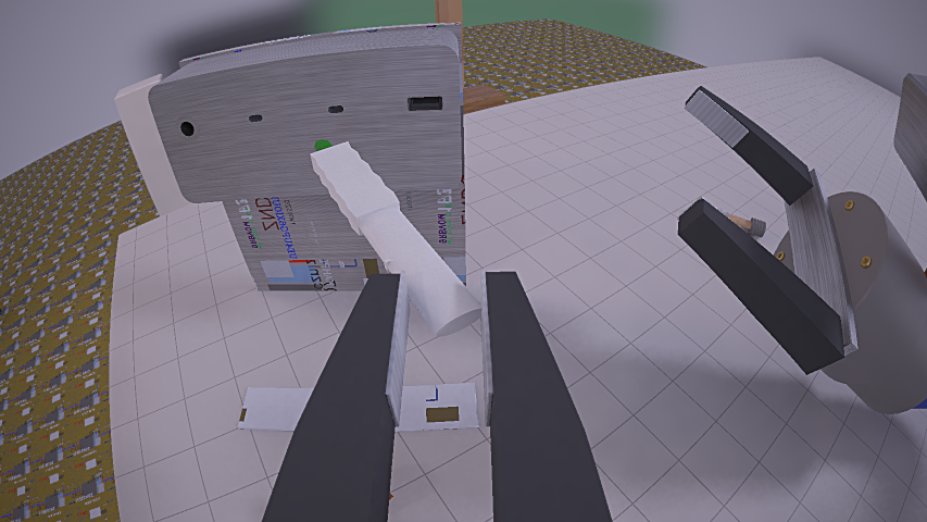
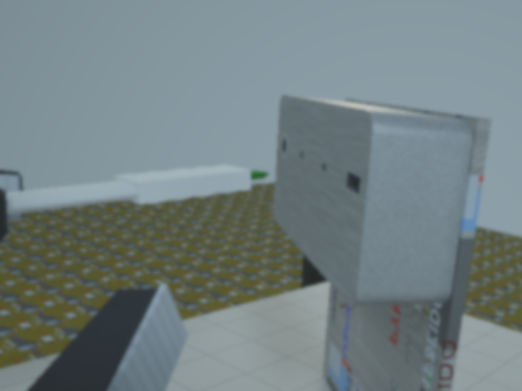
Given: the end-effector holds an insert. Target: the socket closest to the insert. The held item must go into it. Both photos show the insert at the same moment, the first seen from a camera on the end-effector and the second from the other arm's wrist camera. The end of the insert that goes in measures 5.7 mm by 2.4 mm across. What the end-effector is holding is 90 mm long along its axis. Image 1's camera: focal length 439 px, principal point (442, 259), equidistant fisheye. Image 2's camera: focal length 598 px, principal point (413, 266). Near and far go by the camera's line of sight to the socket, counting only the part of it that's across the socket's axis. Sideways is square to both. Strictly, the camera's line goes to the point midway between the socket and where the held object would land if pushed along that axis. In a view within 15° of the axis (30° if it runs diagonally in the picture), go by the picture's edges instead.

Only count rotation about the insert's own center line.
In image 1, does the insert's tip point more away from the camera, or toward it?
away
